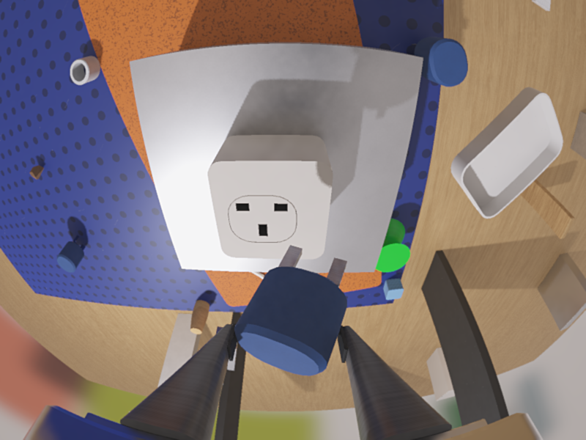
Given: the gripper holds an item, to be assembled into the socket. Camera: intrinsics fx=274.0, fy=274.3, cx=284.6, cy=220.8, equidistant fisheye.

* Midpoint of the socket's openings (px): [262, 220]
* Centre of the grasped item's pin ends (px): [316, 267]
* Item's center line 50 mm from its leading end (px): [276, 356]
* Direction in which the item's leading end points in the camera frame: [0.38, -0.61, 0.69]
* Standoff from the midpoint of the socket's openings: 35 mm
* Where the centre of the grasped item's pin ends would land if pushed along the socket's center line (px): [312, 224]
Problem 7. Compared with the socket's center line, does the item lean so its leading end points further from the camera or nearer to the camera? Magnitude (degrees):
Nearer, 4°
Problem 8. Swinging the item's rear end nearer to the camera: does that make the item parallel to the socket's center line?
Yes
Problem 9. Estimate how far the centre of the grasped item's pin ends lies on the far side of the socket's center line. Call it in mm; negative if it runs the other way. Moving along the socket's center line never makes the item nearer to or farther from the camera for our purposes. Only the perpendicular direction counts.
2
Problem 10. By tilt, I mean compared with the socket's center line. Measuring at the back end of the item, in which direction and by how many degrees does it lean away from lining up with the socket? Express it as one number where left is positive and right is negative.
+21°
